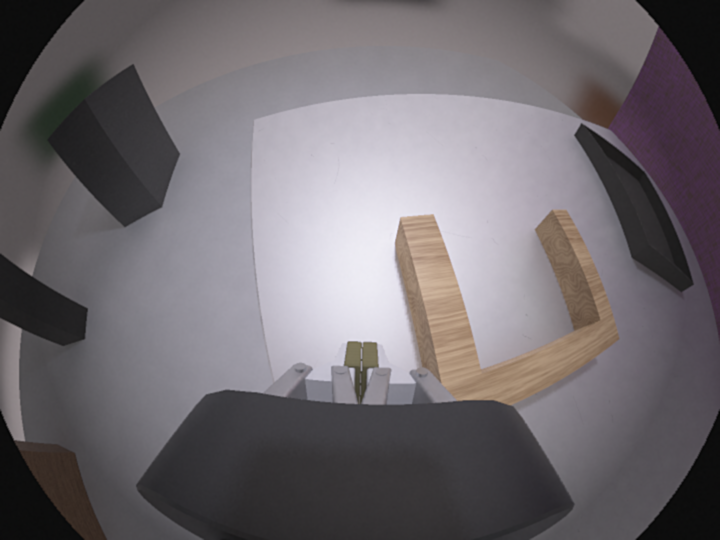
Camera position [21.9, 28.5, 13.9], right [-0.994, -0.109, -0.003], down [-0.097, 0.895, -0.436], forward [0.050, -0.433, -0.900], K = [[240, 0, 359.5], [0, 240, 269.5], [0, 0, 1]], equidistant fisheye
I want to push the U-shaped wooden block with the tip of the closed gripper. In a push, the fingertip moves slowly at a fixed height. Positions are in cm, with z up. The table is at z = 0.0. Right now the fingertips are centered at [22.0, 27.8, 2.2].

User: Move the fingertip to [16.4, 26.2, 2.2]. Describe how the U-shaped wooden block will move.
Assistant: It slides along with almost no turn.
